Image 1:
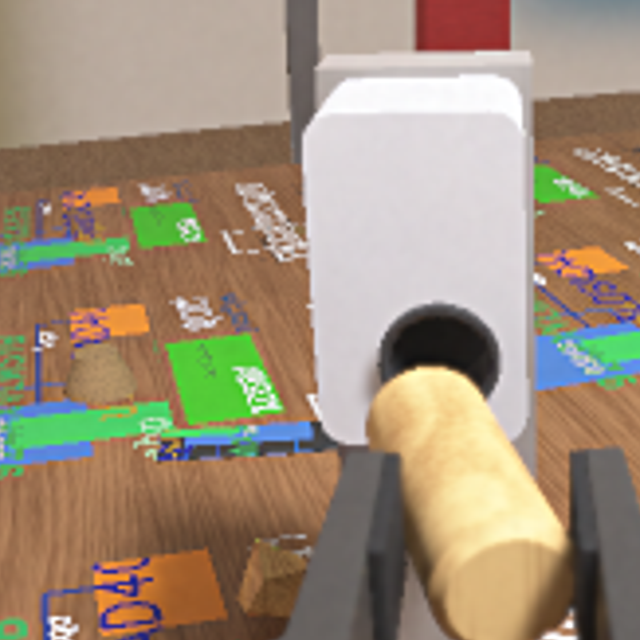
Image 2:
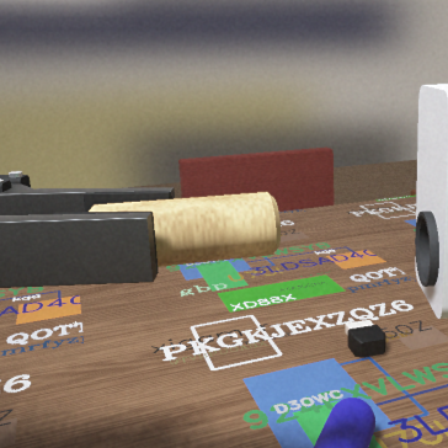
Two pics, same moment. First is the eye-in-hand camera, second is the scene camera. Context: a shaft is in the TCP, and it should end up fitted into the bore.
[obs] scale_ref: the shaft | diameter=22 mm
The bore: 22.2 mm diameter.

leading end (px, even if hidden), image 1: (424, 420)
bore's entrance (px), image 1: (439, 365)
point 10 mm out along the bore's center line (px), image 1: (436, 383)
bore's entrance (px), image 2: (422, 248)
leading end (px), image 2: (274, 223)
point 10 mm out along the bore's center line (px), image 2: (394, 249)
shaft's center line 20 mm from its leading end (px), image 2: (217, 228)
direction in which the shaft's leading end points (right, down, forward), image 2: [0.95, -0.09, 0.30]
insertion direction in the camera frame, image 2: [1.00, -0.03, 0.06]
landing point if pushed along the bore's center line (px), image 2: (423, 218)
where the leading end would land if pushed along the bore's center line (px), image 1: (438, 316)

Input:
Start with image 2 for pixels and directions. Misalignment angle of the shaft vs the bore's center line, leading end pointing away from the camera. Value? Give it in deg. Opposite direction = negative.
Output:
+14

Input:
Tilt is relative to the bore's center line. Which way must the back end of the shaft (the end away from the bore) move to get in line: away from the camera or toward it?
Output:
Away from the camera

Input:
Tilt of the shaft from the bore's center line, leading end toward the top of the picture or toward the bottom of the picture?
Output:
up

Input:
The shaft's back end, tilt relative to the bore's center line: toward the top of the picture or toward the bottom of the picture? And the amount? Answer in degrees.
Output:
4° down

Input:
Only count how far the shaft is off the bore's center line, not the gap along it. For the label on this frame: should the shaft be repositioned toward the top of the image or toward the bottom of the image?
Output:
Bottom

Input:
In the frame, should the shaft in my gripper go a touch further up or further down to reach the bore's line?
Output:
down

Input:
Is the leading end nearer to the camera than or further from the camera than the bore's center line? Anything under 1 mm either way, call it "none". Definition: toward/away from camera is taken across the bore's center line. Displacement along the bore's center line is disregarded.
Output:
nearer
